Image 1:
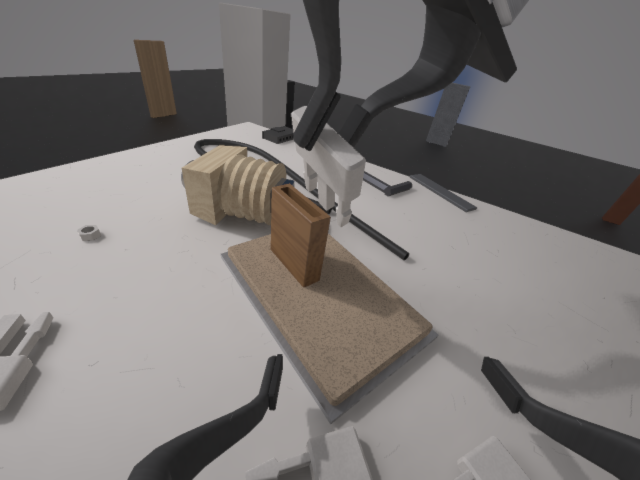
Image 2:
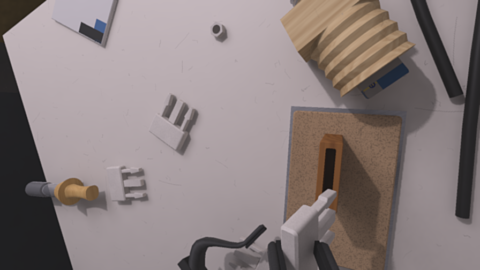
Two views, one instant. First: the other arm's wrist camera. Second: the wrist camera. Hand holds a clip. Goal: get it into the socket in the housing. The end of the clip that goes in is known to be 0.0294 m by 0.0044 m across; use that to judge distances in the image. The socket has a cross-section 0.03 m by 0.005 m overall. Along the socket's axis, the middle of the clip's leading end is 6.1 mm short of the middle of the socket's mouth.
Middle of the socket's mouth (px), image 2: [328, 177]
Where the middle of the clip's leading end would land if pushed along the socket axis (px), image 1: [324, 216]
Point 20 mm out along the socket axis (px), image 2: [326, 189]
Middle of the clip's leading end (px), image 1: [326, 204]
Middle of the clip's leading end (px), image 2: [331, 213]
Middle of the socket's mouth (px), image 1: [299, 201]
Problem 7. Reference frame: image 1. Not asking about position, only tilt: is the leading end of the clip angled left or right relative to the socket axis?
Right
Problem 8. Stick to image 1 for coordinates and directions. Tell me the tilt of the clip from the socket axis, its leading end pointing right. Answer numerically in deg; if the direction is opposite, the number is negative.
7
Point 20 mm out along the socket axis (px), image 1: [303, 161]
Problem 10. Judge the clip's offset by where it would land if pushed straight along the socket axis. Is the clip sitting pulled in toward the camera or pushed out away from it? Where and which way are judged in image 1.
Pulled in toward the camera, 10.7 mm.
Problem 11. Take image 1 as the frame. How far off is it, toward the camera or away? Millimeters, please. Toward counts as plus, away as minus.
+10.7 mm
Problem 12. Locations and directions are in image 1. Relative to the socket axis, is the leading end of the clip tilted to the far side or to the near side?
Far side
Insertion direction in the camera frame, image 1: [-0.12, 0.79, 0.60]
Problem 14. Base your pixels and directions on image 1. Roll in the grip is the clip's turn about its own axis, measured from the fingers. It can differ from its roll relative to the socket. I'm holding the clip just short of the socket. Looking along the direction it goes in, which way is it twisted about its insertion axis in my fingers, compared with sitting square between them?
Counterclockwise
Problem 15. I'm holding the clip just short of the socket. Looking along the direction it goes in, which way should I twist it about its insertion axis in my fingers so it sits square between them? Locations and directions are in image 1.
Clockwise
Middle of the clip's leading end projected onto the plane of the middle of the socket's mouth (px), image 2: [331, 209]
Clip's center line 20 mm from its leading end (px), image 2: [311, 237]
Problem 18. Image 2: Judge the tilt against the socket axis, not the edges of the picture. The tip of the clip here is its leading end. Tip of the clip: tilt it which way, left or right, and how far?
20° to the left
